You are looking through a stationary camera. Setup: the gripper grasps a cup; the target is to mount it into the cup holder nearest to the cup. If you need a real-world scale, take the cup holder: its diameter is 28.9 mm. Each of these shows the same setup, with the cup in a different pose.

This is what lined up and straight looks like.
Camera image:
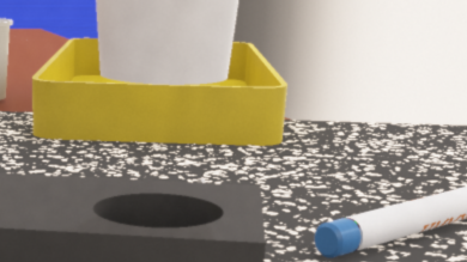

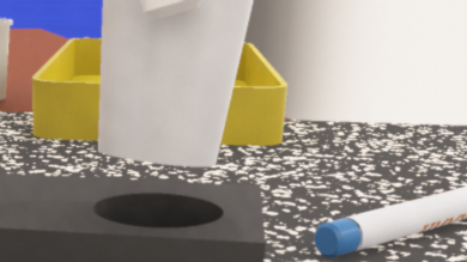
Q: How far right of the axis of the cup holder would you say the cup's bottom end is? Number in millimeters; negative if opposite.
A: -1

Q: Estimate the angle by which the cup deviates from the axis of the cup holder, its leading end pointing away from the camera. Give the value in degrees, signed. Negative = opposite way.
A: -7
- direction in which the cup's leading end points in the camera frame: [-0.12, 0.95, 0.29]

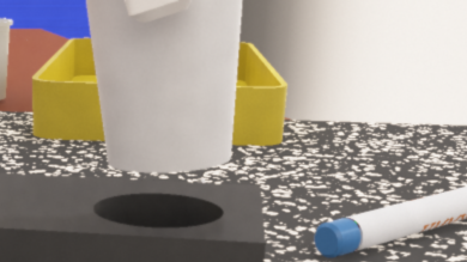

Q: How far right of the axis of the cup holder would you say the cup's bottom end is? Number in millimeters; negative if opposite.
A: 2

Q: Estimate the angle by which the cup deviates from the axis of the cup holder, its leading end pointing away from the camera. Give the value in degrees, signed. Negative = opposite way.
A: -1
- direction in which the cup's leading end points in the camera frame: [0.06, 0.92, 0.38]
